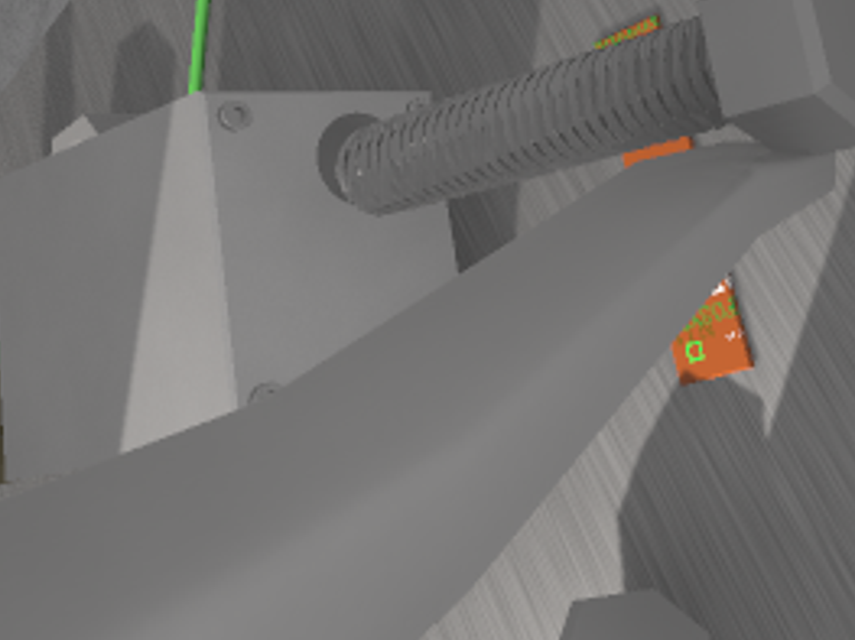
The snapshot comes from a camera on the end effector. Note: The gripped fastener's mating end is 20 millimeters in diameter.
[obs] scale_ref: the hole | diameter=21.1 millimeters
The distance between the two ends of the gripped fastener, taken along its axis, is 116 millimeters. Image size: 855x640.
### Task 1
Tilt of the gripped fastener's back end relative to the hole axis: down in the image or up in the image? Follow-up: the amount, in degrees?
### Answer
down, 1°
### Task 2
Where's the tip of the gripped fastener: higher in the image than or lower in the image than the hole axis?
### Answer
lower
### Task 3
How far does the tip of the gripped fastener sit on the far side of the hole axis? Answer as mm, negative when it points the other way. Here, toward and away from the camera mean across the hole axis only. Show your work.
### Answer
Leading end at (378, 170), hole at (362, 158)
Gap along the axis ≈ 11.1 mm
Pushed straight in, it lands at (343, 181)
Its miss has a component of 25.3 px toward the camera
Scale that way ≈ 4.19 px/mm
Offset = 25.3 / 4.19 = 6.0 mm
So: -6.0
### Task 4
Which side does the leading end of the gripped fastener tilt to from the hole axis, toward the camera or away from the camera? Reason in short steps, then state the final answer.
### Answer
If it were straight, the gripped fastener would be seen about 38° from end-on
It's seen about 36° from end-on
Its back end leans 38 - 36 = 2° toward the camera, so its leading end points away from the camera
So: away
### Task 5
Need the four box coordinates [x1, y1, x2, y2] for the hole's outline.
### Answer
[316, 113, 404, 206]
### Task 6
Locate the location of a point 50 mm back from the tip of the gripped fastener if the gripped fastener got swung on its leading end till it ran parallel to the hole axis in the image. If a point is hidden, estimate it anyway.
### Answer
(554, 110)
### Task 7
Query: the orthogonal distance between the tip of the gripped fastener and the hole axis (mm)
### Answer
6.9 mm
